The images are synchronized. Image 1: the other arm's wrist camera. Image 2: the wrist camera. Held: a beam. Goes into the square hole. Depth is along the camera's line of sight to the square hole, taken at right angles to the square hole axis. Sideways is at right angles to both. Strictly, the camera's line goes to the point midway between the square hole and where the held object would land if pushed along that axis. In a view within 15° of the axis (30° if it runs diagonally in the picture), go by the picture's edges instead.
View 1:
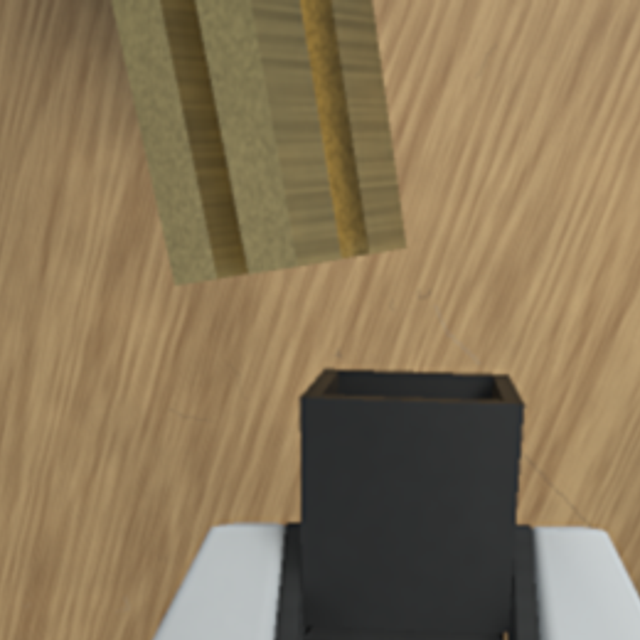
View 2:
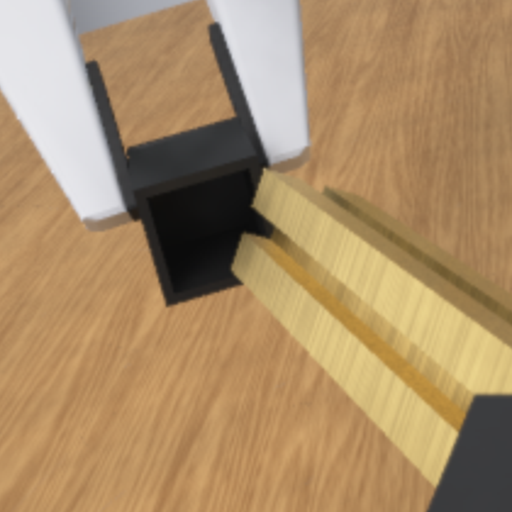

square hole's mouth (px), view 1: (414,384)
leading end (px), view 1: (292,266)
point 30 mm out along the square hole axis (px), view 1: (425,16)
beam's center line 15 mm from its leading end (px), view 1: (258,81)
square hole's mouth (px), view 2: (211,231)
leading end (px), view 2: (295,232)
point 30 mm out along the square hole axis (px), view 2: (236,311)
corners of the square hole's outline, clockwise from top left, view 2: (146,197), (249,168), (274,264), (174,294)
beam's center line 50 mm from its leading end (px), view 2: (457,365)
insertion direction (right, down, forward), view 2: [-0.13, -0.19, 0.97]
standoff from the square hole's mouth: 10.1 mm
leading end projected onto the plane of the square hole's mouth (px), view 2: (284,209)
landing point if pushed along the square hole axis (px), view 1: (293,380)
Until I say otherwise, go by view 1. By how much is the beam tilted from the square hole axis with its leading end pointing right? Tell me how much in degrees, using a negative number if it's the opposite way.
10
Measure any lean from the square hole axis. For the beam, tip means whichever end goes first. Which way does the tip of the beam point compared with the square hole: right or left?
Right
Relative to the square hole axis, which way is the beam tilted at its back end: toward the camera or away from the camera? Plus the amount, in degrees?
away, 1°
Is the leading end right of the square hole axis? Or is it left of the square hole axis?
left
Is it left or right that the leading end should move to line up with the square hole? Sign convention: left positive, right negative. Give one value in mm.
-11.3
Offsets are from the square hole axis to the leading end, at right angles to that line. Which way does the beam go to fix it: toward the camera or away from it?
Toward the camera, 0.8 mm.
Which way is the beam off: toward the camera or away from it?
Away from the camera, 0.8 mm.
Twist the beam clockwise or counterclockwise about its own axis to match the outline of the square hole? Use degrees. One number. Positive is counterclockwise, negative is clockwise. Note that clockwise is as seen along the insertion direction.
34
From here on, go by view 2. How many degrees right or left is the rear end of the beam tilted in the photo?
10° right.
